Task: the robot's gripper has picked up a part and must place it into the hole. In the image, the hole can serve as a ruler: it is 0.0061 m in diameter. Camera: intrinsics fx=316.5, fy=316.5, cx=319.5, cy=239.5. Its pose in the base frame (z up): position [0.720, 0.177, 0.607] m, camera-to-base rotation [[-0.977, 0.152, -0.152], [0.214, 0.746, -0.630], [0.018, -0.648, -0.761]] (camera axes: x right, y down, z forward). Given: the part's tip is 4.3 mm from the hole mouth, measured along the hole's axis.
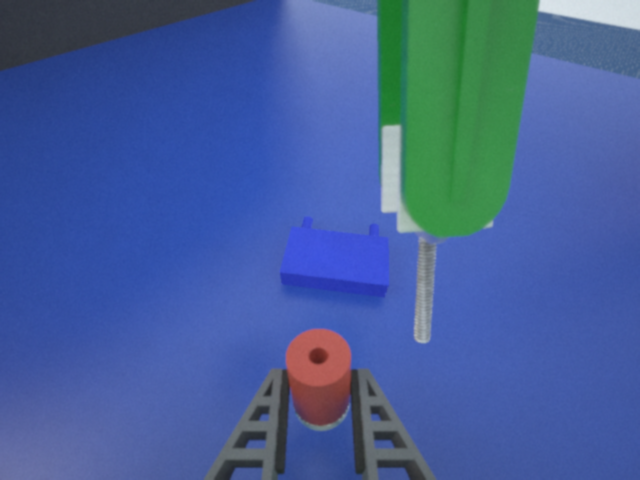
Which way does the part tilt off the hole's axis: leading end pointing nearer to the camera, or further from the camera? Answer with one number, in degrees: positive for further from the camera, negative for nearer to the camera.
-16

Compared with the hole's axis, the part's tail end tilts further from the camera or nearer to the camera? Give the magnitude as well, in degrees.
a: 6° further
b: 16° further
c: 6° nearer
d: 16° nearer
b

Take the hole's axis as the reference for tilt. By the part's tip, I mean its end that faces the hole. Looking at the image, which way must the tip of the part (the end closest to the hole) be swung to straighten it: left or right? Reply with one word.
left

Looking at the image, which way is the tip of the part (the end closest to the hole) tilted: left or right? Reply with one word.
right

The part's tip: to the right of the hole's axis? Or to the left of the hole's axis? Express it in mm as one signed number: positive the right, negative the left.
+31

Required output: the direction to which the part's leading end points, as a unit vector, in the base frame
[0.04, 0.51, -0.86]

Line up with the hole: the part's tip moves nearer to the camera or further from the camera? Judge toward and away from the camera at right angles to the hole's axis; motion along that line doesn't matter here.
nearer

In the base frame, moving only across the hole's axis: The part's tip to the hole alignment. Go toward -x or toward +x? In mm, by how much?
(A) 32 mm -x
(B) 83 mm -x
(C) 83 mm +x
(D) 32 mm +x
D

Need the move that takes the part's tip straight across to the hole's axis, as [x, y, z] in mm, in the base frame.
[32.0, -4.7, -1.2]

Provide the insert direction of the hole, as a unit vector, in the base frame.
[0.00, 0.25, -0.97]

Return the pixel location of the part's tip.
x=421, y=338

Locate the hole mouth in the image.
x=318, y=355

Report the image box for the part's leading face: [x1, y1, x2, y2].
[413, 333, 430, 343]

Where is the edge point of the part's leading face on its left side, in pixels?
x=413, y=338

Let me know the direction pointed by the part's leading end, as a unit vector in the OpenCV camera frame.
[0.05, 0.95, 0.32]

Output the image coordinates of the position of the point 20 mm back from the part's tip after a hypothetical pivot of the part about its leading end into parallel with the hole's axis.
x=432, y=292

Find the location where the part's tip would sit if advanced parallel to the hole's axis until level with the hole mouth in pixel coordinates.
x=419, y=347
